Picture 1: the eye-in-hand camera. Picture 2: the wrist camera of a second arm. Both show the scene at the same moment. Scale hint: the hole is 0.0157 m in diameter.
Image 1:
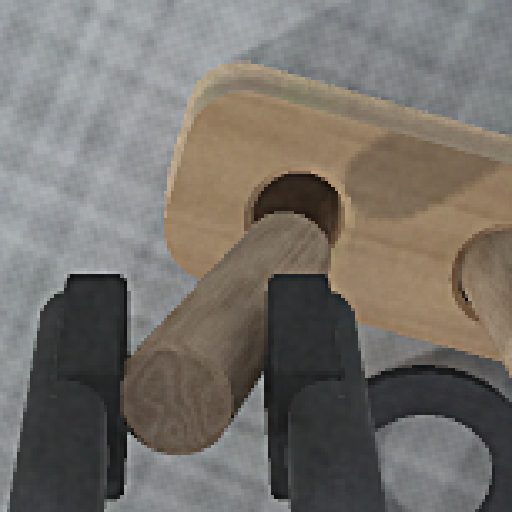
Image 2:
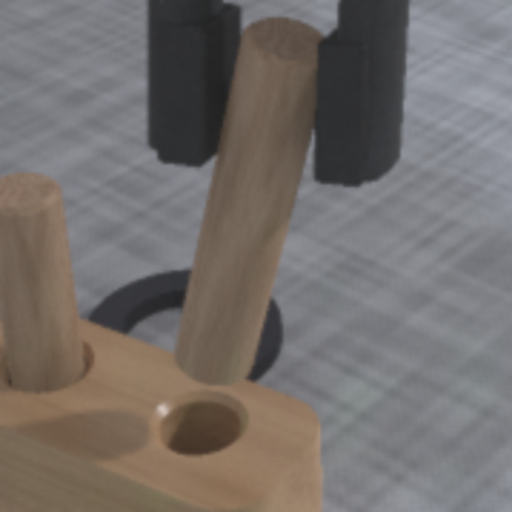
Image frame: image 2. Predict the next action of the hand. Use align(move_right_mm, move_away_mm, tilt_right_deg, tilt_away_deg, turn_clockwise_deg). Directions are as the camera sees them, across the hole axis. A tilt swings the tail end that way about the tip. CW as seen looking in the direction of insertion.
align(-3.4, -1.3, -13, 7, 0)
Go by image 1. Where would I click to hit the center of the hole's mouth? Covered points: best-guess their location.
(299, 219)
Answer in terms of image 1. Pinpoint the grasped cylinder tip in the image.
(287, 255)
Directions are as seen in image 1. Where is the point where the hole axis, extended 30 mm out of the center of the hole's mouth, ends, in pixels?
(311, 269)
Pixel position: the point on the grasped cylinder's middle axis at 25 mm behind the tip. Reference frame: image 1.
(253, 297)
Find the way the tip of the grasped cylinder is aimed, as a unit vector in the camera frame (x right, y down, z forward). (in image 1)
[0.25, -0.30, 0.92]
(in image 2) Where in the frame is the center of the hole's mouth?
(199, 422)
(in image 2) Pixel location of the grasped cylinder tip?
(212, 361)
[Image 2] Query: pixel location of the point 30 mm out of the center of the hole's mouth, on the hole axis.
(187, 293)
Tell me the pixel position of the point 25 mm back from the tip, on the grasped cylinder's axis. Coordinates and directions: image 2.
(237, 259)
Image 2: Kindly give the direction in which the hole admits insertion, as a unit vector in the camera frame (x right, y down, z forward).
[-0.02, 0.84, 0.54]
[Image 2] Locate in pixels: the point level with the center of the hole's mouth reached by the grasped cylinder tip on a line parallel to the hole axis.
(216, 415)
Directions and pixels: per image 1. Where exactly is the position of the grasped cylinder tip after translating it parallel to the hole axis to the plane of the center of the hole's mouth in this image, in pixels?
(283, 234)
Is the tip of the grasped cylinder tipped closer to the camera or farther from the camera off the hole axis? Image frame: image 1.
farther
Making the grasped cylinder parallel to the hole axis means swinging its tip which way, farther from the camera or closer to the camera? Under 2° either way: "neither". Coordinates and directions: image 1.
closer
